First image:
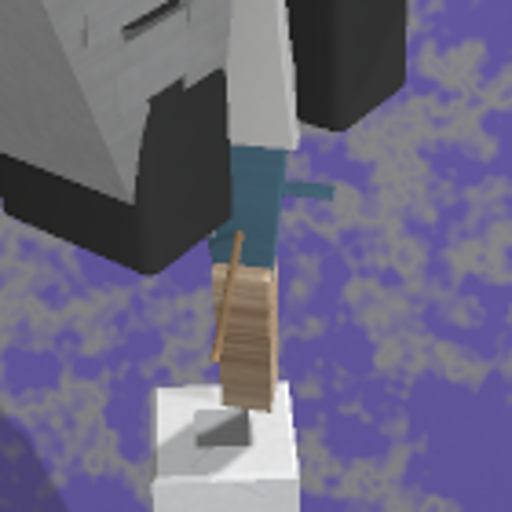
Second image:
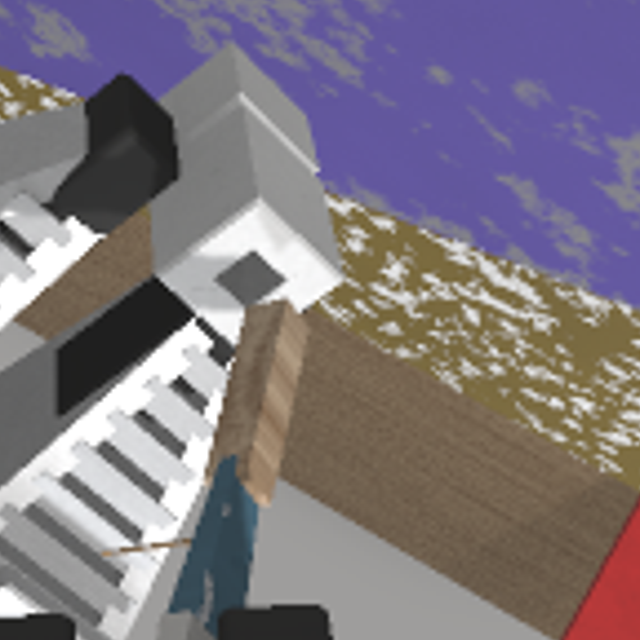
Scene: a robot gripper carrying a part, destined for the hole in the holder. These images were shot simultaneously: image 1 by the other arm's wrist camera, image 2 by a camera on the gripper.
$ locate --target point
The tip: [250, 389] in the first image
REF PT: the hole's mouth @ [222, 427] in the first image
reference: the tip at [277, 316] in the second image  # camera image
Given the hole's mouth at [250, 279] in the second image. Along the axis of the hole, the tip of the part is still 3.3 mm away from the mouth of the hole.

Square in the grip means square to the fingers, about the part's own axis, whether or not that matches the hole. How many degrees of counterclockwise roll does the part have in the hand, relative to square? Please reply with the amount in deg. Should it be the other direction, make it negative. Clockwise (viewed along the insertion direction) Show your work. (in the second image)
Across its tip, its midline runs from [257, 321] to [298, 312]
Square in the fingers, that would run from [254, 313] to [301, 320]
So it's rolled about 29° counterclockwise
Answer: 29
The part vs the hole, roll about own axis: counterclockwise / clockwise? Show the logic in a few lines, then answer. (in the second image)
Across its tip, its midline runs from [257, 321] to [298, 312]
Matched to the hole, that would run from [259, 324] to [295, 308]
So it's rolled about 13° clockwise
Answer: clockwise
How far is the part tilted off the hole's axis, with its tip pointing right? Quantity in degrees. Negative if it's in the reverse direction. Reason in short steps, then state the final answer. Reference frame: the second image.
Tip at [277, 316]
20 mm back along its center line: [230, 516]
If it were straight, that would be at [306, 481]
The difference has a component of 80.7 px left
At about 14.08 px/mm, that's 80.7 / 14.08 = 5.7 mm
Its rear end leans asin(5.7 / 20) = 17° that way, so its tip points right
Answer: 17
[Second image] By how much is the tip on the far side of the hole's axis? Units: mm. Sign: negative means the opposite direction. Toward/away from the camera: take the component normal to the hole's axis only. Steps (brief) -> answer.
The second image: tip at [277, 316], hole at [250, 279]
The first image: tip at [250, 389], hole at [222, 427]
Let g be the gap along the axis, d the offset away from the second image's camera, and s the offset to the right in the second image
s ≈ 1.7 mm
In the second image it looks 3.3 mm out along the axis: 0.57 g + 0.82 d - 0.01 s = 3.3
In the first image it looks 2.8 mm out along the axis: 0.74 g - 0.36 d + 0.57 s = 2.8
Solving: g = 3.3 mm, d = 1.7 mm
Answer: 1.7
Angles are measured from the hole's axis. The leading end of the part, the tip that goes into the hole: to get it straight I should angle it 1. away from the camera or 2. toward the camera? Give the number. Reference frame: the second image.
1
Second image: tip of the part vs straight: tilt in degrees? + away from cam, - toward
-10°
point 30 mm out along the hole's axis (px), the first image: [202, 86]
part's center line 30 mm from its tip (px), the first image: [238, 136]
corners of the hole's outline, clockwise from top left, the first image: [193, 410], [248, 407], [251, 445], [195, 447]
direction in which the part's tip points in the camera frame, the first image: [0.10, 0.58, 0.81]
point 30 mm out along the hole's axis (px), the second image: [289, 533]
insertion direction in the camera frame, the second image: [0.01, -0.53, 0.85]
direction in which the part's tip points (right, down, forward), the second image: [0.26, -0.69, 0.68]
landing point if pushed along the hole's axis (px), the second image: [273, 293]
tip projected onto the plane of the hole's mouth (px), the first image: [252, 421]
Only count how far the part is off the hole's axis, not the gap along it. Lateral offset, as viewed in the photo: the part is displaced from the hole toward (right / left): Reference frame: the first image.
Right
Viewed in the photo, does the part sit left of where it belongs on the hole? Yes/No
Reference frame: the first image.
No
